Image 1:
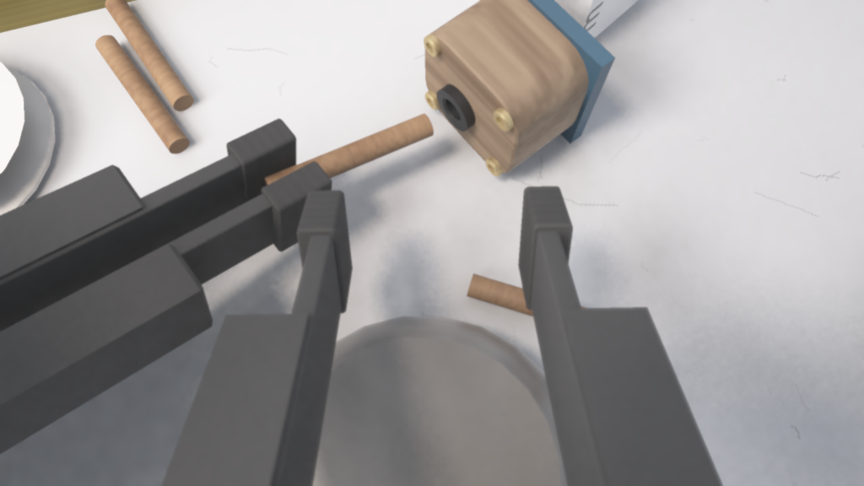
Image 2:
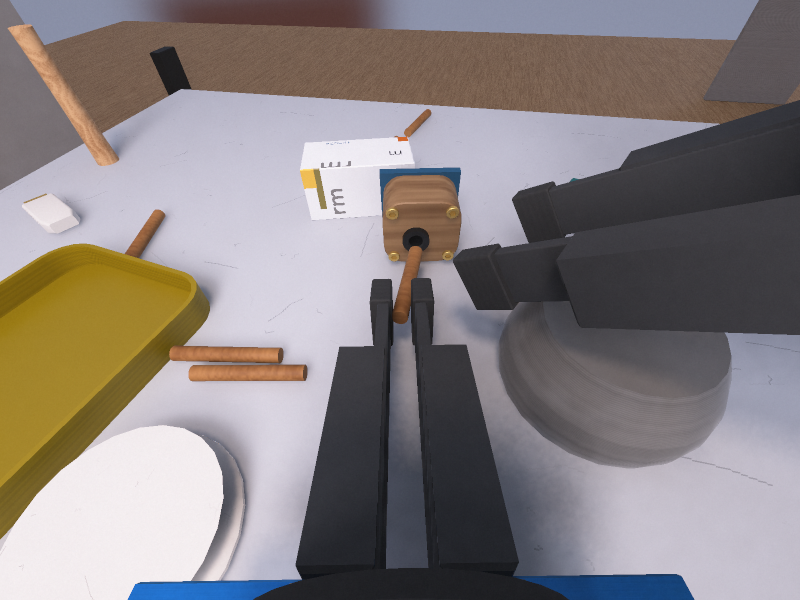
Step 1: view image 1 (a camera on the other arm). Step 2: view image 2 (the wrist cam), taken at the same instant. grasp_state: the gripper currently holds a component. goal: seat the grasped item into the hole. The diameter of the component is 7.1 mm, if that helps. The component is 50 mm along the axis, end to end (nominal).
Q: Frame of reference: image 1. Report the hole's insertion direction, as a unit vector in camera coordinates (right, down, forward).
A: [0.78, -0.59, 0.21]

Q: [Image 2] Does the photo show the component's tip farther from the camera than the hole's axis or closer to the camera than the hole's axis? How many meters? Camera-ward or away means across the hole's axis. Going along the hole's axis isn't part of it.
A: closer, 0.0008 m

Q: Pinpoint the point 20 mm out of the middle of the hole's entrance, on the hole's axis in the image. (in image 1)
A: [398, 148]

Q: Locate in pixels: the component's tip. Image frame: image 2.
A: [415, 251]

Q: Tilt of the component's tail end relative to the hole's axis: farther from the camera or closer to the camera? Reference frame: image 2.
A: closer

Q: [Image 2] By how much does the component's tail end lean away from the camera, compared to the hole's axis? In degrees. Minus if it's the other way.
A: -7

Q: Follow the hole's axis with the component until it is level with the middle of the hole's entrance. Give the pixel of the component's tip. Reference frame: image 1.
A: [450, 108]

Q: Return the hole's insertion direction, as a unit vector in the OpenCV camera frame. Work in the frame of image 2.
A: [-0.01, -0.75, 0.66]

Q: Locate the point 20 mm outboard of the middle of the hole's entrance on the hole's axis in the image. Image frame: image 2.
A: [417, 267]

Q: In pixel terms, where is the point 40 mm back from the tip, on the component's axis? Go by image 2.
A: [403, 302]

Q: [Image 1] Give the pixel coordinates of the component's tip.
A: [427, 124]

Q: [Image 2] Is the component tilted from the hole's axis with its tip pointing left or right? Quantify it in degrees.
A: right, 10 degrees

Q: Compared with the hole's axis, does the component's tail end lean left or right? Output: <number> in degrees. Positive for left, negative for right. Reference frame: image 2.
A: 10

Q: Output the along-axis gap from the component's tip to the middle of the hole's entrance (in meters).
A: 0.0087 m

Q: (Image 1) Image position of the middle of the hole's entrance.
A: [451, 111]

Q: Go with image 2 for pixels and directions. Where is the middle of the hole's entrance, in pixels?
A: [416, 242]

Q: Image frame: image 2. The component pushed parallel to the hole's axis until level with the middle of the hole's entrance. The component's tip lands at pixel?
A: [415, 241]

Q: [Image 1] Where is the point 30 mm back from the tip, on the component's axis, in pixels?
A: [335, 162]
